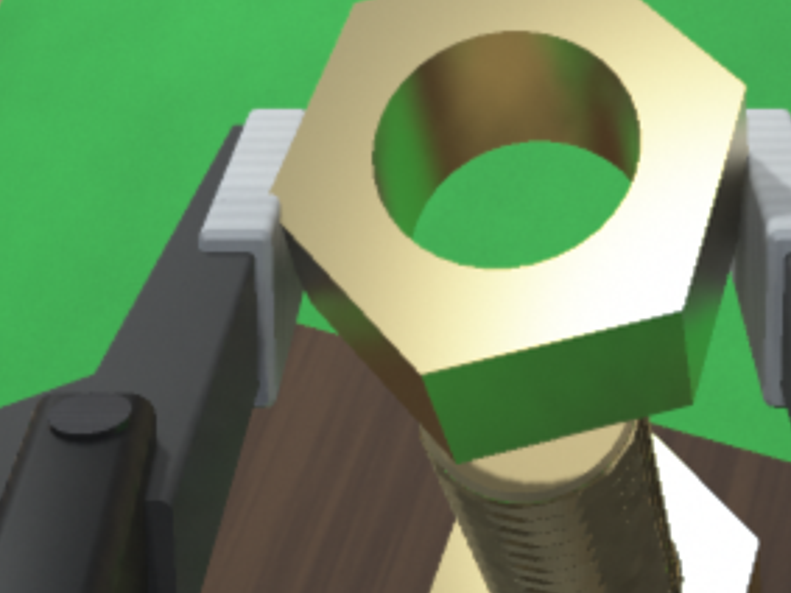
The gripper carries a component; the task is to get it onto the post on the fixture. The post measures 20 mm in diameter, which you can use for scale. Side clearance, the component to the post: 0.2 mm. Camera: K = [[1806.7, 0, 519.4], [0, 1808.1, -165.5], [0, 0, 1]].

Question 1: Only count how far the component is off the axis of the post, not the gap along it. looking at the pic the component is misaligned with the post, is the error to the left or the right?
to the right

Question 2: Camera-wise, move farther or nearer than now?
Nearer

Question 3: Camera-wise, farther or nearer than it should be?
Farther
